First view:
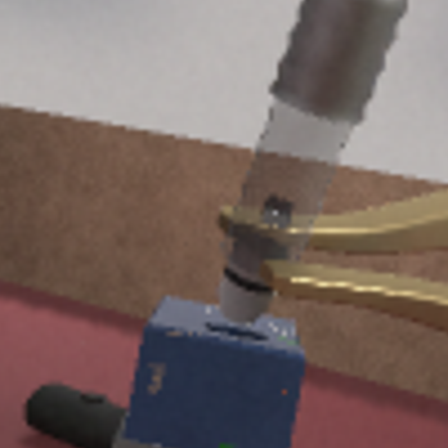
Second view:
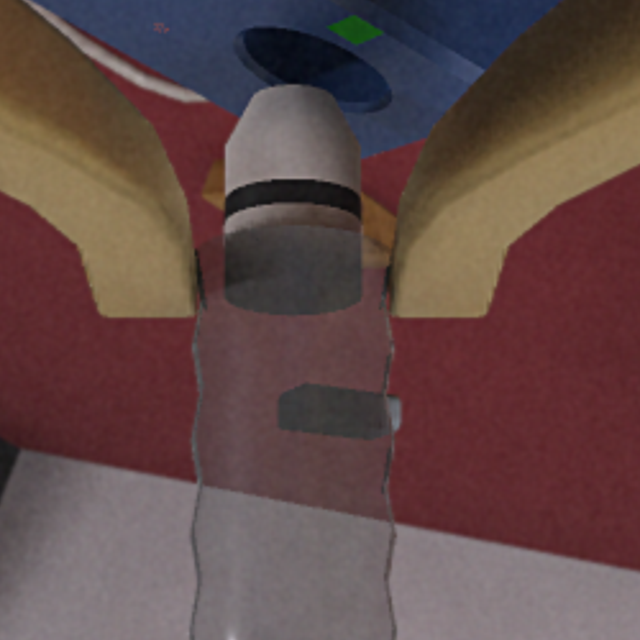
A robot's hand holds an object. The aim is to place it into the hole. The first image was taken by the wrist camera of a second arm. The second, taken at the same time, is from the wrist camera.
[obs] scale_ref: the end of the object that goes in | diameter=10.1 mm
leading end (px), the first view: [236, 316]
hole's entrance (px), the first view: [235, 331]
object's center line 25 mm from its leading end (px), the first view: [281, 197]
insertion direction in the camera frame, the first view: [-0.18, 0.98, 0.04]
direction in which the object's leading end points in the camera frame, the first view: [-0.28, 0.89, 0.35]
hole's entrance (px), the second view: [312, 71]
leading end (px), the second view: [293, 100]
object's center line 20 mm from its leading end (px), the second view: [293, 359]
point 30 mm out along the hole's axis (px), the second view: [172, 436]
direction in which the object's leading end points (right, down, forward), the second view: [0.00, -0.97, 0.23]
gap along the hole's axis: 0.0027 m
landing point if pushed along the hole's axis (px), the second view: [305, 68]
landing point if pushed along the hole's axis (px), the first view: [234, 331]
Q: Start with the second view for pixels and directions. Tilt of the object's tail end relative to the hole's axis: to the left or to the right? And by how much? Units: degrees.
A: 20° right
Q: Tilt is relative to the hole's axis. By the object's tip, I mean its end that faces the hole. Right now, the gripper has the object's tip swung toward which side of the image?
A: Left
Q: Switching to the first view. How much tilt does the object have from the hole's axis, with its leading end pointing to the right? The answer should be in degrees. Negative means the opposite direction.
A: -9
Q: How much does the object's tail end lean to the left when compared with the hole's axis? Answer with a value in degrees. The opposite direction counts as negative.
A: -9
